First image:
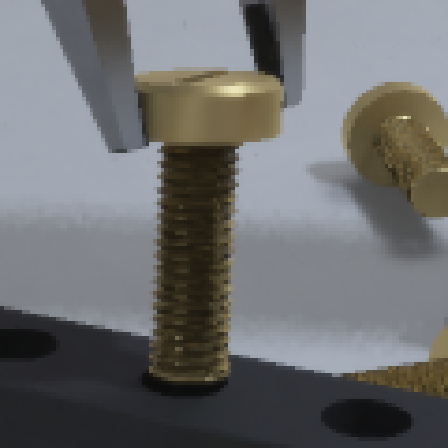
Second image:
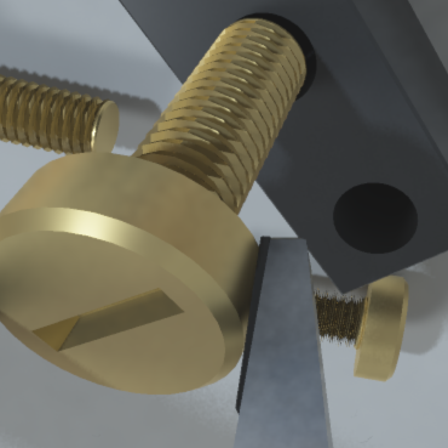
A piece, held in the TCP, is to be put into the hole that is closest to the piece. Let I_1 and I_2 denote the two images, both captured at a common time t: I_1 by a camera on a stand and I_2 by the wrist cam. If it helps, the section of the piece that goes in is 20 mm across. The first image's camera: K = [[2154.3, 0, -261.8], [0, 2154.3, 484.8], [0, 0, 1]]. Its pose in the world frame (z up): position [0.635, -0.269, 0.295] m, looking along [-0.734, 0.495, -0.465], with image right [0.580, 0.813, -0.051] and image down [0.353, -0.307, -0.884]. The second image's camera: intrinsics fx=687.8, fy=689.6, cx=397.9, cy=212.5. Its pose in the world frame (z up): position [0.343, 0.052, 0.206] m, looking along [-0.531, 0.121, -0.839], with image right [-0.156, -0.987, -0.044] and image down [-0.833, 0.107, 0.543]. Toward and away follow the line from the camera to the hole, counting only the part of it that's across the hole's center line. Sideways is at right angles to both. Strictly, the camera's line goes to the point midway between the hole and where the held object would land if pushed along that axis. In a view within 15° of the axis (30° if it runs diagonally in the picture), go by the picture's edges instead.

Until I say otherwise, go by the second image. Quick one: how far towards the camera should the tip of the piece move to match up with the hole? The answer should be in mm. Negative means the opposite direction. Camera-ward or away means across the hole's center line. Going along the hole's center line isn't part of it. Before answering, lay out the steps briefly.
The second image: tip at (262, 58), hole at (268, 61)
The first image: tip at (189, 374), hole at (183, 379)
Let g be the gap along the axis, d the offset away from the second image's camera, and s the offset to the right in the second image
s ≈ -1.2 mm
In the second image it looks 0.2 mm out along the axis: 0.41 g + 0.91 d + 0.01 s = 0.2
In the first image it looks 1.4 mm out along the axis: 0.91 g + 0.42 d - 0.03 s = 1.4
Solving: g = 1.8 mm, d = -0.6 mm
=> -0.6
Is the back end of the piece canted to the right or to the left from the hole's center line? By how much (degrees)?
0°
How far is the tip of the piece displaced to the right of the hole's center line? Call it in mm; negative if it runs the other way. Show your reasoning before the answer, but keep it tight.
Tip at (262, 58), hole at (268, 61)
Gap along the axis ≈ 1.8 mm
Pushed straight in, it lands at (264, 55)
Its miss has a component of 6.0 px to the left
Scale that way ≈ 4.77 px/mm
Offset = 6.0 / 4.77 = 1.3 mm
=> -1.3
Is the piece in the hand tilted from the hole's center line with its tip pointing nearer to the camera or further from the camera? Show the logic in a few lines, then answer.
If it were straight, the piece would be seen about 24° from end-on
It's seen about 35° from end-on
Its back end leans 35 - 24 = 11° further from the camera, so its tip points nearer to the camera
=> Nearer
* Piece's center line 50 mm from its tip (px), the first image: (197, 173)
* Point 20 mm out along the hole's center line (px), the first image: (187, 305)
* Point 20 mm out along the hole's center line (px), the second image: (247, 98)
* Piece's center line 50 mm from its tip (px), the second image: (170, 212)
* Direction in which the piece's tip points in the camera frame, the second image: [0.15, -0.66, 0.74]
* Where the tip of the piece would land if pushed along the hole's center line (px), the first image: (189, 380)
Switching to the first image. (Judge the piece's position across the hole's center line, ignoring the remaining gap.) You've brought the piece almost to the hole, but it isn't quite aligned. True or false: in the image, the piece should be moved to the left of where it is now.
True
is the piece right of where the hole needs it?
yes
